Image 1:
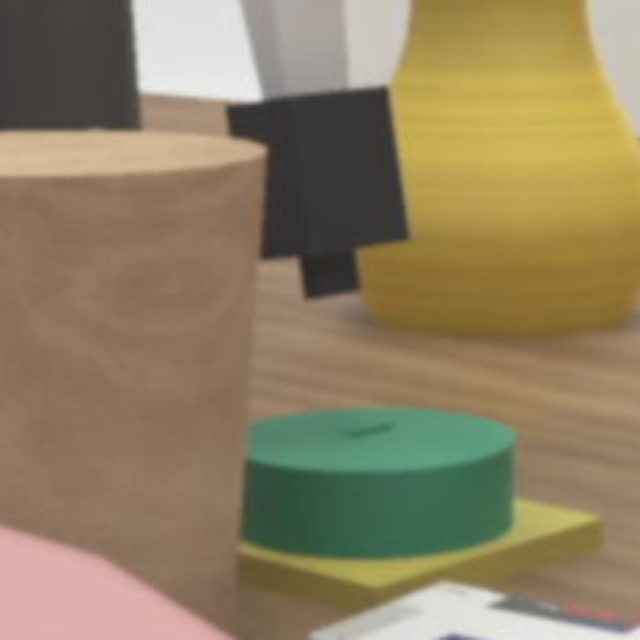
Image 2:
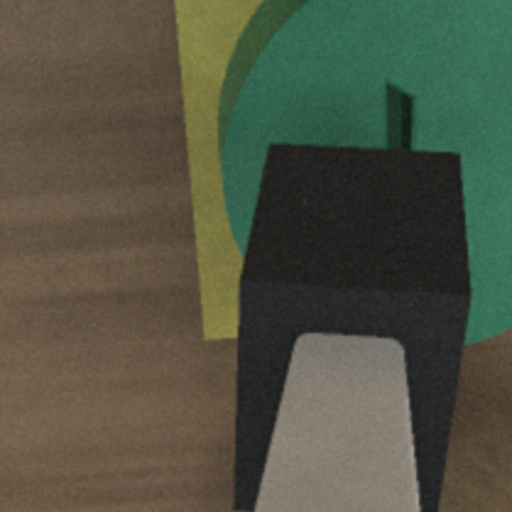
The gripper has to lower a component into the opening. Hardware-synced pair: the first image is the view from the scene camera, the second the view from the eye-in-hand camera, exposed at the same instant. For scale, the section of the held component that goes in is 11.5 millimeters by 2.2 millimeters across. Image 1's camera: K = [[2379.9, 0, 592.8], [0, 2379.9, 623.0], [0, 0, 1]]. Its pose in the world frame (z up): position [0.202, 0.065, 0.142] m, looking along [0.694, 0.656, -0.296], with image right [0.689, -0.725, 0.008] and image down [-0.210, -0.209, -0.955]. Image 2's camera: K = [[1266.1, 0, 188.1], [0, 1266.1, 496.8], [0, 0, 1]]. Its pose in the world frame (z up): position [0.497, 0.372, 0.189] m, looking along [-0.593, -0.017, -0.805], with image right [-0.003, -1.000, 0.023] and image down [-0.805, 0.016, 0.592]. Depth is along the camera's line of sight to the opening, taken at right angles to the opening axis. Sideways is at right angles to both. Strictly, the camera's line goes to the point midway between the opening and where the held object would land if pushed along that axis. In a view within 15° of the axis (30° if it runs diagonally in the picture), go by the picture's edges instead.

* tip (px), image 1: (336, 295)
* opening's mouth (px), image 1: (368, 430)
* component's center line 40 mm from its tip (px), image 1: (298, 38)
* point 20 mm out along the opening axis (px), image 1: (366, 306)
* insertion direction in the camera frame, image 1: [-0.01, 0.96, 0.30]
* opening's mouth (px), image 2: (400, 141)
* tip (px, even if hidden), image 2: (356, 223)
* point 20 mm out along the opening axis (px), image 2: (433, 220)
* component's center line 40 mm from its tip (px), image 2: (338, 481)
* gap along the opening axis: 20.8 mm
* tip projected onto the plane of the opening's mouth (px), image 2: (331, 141)
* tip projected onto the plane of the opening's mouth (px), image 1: (339, 423)
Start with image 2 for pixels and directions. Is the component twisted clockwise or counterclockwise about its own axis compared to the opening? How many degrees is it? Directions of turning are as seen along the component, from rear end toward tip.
clockwise, 5 degrees
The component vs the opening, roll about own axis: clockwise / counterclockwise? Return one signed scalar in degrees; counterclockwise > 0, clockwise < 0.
-5
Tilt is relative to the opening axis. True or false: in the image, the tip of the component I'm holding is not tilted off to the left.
True
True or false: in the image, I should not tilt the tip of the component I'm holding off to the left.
False
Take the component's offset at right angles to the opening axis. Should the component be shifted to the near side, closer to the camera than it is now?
No
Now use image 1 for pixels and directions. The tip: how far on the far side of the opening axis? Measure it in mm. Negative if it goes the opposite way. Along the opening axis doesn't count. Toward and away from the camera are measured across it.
5.7
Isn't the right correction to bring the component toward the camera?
Yes
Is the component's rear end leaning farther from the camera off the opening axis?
yes
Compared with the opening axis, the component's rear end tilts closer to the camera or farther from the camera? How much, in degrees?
farther, 6 degrees
